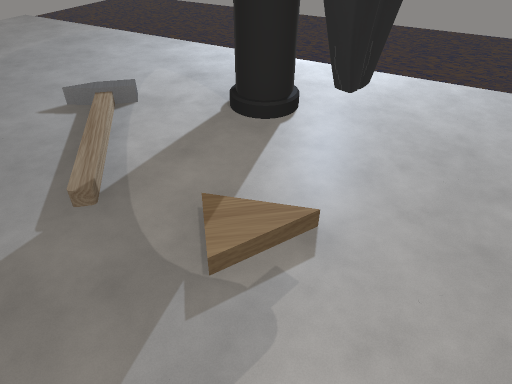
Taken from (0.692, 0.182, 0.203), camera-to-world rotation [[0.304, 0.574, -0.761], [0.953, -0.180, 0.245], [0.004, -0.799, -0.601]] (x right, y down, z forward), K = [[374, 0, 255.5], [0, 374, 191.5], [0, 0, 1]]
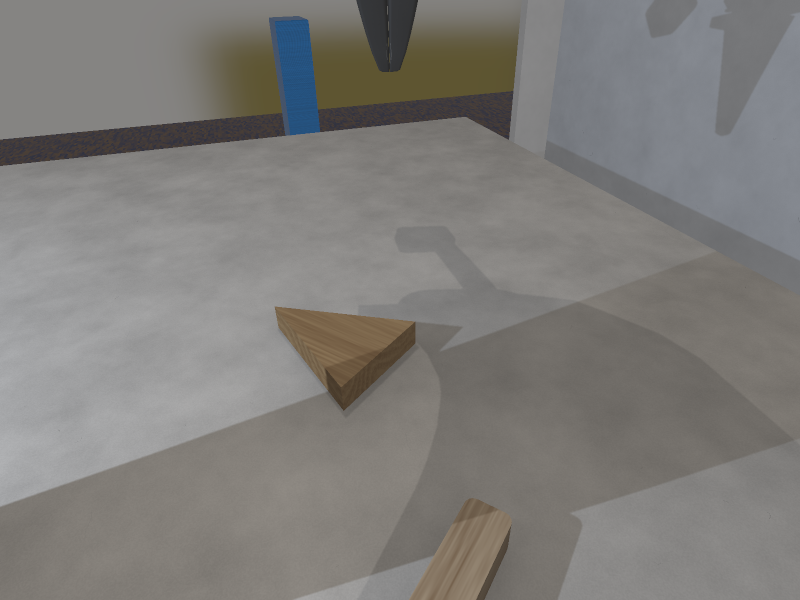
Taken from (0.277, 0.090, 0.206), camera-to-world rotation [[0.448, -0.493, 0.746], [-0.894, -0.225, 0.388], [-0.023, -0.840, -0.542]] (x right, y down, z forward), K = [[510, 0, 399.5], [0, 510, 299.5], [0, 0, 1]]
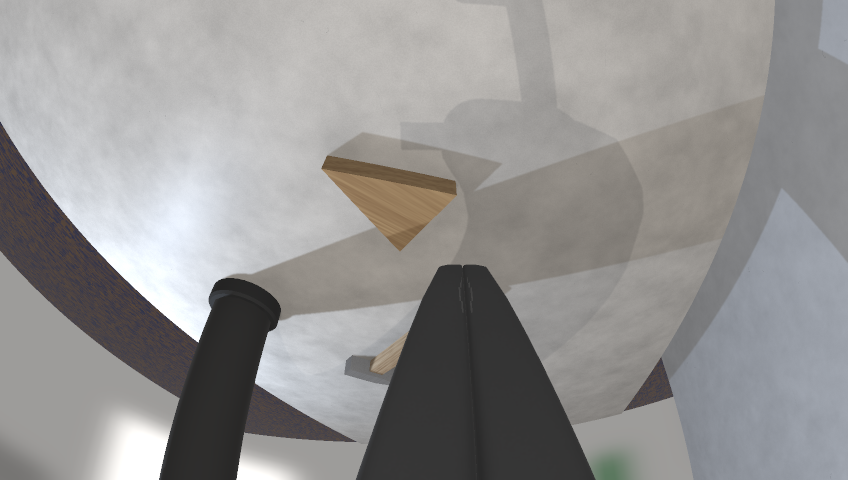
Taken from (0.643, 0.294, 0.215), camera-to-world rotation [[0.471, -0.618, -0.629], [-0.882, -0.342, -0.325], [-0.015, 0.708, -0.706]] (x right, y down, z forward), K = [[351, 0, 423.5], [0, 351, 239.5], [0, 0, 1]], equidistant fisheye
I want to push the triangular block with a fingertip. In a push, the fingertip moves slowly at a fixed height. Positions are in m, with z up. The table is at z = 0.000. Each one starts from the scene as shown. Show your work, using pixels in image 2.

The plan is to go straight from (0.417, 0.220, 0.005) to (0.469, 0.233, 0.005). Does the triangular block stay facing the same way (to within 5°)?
Center of mass: (343, 346)
Path: (305, 436) to (337, 370)
Looking along the push, its line passes 0.002 m right of the center of mass.
The fingertip meets that side 44° from head-on, so it slides along it, and the force ends up right of the center of mass.
That turns it counterclockwise.
Answer: No

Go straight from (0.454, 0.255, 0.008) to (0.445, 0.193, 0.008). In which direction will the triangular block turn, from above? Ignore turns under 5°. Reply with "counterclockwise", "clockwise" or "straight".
Center of mass: (343, 346)
Path: (292, 371) to (376, 412)
Looking along the push, its line passes 0.034 m right of the center of mass.
Pushing on the right turns it counterclockwise.
Answer: counterclockwise

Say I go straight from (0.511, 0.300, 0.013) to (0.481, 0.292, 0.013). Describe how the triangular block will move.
Center of mass: (343, 346)
Path: (288, 299) to (270, 324)
Looking along the push, its line passes 0.053 m right of the center of mass.
Pushing on the right turns it counterclockwise.
Answer: It slides, and turns counterclockwise by about 15° (seen from above).

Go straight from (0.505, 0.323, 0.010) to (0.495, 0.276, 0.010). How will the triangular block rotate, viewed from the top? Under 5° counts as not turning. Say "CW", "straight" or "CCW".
Center of mass: (343, 346)
Path: (257, 299) to (304, 322)
Looking along the push, its line passes 0.002 m left of the center of mass.
The fingertip meets that side 64° from head-on, so it slides along it, and the force ends up right of the center of mass.
That turns it counterclockwise.
Answer: CCW

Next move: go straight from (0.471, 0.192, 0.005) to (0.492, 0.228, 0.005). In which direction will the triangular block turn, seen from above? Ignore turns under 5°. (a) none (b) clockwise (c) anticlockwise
Center of mass: (343, 346)
Path: (400, 387) to (363, 351)
Looking along the push, its line passes 0.010 m right of the center of mass.
Pushing on the right turns it counterclockwise.
Answer: c

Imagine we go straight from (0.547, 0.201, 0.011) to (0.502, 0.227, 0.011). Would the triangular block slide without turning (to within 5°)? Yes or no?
Center of mass: (343, 346)
Path: (437, 309) to (373, 335)
Looking along the push, its line passes 0.003 m left of the center of mass.
The fingertip meets that side 44° from head-on, so it slides along it, and the force ends up left of the center of mass.
That turns it clockwise.
Answer: No

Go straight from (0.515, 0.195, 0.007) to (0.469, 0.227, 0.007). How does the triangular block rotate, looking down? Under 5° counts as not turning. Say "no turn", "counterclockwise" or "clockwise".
Center of mass: (343, 346)
Path: (426, 342) to (345, 370)
Looking along the push, its line passes 0.020 m left of the center of mass.
Pushing on the left turns it clockwise.
Answer: clockwise
